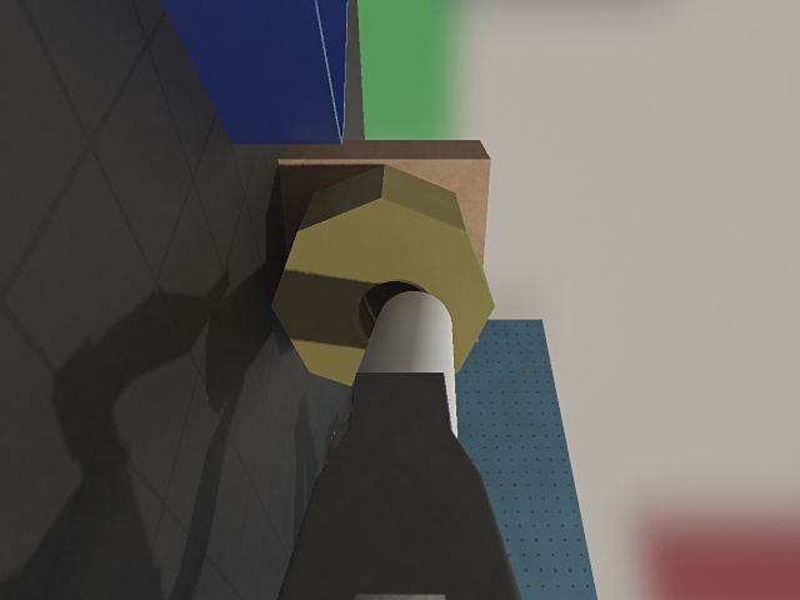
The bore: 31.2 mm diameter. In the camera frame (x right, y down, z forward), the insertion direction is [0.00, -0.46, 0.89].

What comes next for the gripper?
Tilt the held shaft's tail end 4 degrees right and 13 degrees away from the camera, pivoting on its tip. Move the held shaft 0.008 m left and 0.002 m towards the camera. Then push it straight in.

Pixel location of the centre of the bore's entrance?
(395, 317)

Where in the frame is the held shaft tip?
(414, 326)

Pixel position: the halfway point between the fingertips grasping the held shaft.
(400, 444)

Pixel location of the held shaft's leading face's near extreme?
(414, 294)

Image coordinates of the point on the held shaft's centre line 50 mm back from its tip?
(407, 370)

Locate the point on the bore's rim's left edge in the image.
(357, 318)

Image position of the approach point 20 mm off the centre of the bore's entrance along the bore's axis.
(394, 342)

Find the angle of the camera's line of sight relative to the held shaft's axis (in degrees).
17 degrees

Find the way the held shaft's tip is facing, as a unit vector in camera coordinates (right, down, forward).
[0.07, -0.25, 0.97]

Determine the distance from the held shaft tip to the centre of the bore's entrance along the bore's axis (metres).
0.003 m

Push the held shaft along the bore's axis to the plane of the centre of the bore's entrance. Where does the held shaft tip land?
(414, 322)
